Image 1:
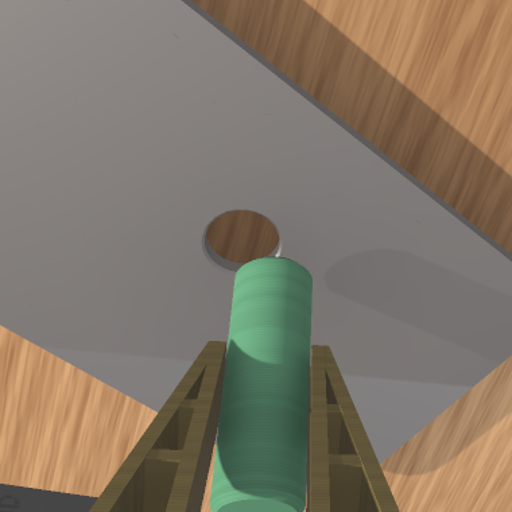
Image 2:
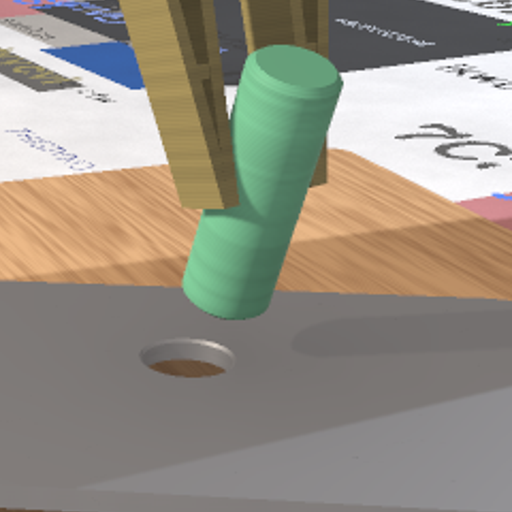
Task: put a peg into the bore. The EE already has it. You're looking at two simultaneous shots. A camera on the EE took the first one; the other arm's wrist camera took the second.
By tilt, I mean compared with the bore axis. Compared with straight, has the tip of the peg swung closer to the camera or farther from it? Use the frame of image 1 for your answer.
closer
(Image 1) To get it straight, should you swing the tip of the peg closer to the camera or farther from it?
farther
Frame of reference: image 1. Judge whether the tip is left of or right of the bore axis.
Right
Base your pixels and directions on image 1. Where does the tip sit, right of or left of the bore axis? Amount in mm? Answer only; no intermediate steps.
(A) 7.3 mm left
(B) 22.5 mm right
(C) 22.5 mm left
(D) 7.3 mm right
D
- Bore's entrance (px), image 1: (242, 243)
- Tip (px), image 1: (274, 275)
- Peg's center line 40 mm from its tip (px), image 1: (260, 467)
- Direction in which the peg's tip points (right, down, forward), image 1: [-0.03, -0.72, 0.69]
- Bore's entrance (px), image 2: (187, 357)
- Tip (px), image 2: (224, 296)
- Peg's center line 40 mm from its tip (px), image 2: (283, 107)
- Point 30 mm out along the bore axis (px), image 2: (194, 198)
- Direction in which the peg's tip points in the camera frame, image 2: [-0.12, 0.78, 0.61]
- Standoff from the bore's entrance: 10.5 mm
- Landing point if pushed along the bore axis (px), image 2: (221, 350)
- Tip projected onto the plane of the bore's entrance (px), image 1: (275, 246)
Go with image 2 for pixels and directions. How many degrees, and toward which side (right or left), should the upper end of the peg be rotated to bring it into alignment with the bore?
11° to the left
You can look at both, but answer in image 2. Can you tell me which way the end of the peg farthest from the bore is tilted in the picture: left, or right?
Right
